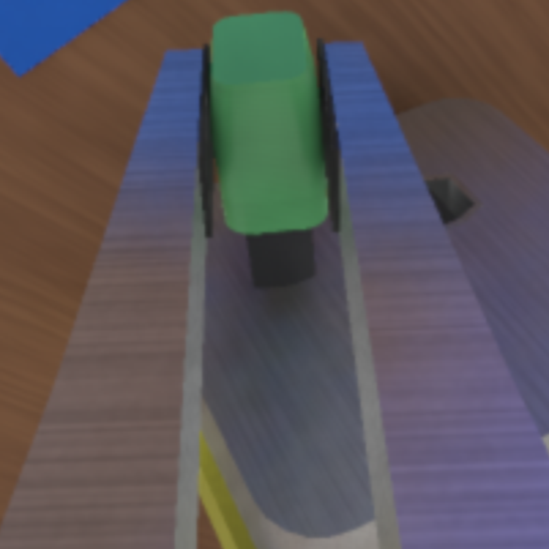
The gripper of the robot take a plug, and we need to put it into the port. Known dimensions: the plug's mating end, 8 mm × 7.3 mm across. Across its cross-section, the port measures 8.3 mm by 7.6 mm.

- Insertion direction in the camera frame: [0.13, 0.81, 0.58]
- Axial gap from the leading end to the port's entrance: 1.9 mm
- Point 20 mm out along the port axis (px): [433, 72]
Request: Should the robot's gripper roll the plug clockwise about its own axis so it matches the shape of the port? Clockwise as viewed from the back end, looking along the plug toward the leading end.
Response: No
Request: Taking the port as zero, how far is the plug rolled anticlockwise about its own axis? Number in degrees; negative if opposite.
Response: -23
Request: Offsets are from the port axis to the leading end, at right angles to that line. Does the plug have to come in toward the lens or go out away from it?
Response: out
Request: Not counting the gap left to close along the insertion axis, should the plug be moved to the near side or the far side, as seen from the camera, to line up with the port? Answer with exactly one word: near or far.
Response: far
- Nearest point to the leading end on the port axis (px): [435, 189]
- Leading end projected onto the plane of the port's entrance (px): [285, 273]
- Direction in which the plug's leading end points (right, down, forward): [0.11, 0.78, 0.61]
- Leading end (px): [283, 261]
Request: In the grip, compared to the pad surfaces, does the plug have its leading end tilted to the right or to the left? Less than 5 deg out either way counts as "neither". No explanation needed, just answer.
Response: neither
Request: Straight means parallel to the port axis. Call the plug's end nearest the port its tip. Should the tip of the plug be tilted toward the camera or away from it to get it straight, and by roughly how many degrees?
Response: Toward the camera, 2°
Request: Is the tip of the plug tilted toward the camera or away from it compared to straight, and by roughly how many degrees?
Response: Away from the camera, 2°
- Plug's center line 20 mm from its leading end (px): [268, 134]
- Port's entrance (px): [436, 201]
